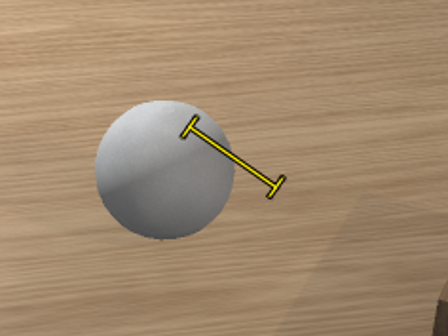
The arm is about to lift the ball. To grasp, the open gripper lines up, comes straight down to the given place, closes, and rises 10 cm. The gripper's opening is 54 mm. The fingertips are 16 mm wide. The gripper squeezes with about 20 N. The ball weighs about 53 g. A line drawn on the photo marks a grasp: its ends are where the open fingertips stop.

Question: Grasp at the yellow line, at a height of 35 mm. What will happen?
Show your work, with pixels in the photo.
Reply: Open fingertips: [189, 127] and [276, 187]
Way in: a finger hits the ball at [175, 102].
Answer: A finger hits the ball on the way in.
